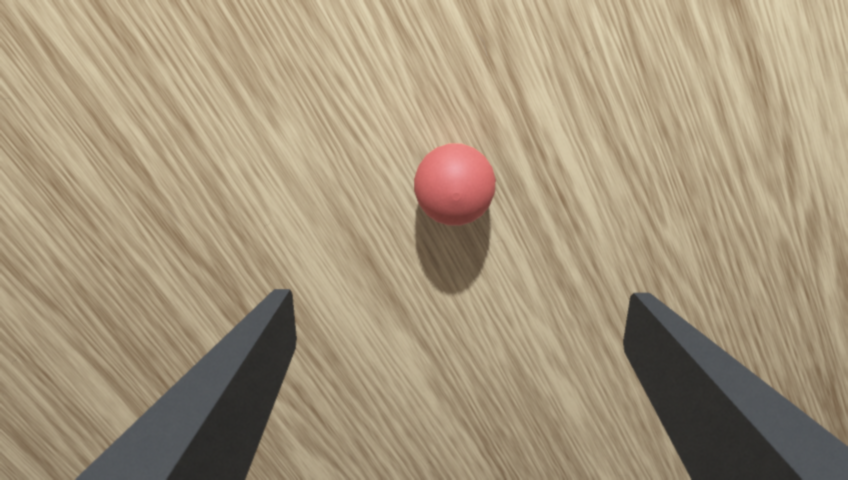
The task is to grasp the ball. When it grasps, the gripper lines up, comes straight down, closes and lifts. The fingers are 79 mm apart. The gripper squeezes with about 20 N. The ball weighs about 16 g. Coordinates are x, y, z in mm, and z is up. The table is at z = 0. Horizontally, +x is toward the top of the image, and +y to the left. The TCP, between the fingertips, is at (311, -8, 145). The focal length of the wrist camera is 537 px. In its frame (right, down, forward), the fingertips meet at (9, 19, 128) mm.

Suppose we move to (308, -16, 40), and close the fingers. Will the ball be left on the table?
Yes.

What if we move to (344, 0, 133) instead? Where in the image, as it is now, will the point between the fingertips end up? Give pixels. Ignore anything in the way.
(426, 171)

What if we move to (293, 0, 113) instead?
(427, 316)
